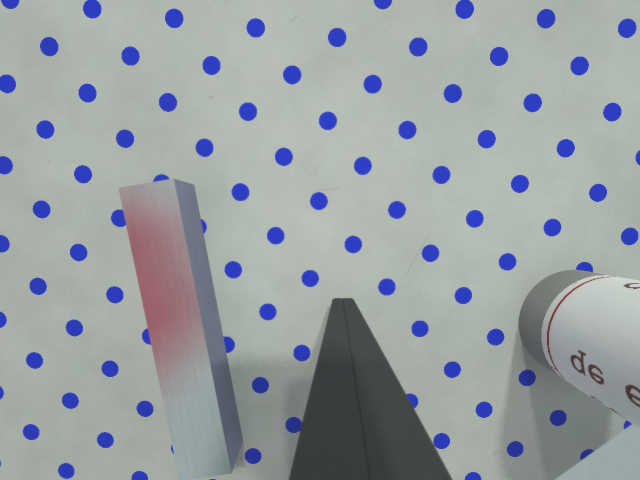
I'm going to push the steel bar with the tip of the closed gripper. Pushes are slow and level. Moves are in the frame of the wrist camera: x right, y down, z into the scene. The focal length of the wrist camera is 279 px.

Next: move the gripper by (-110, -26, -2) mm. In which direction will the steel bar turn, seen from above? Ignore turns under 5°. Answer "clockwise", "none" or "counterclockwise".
counterclockwise
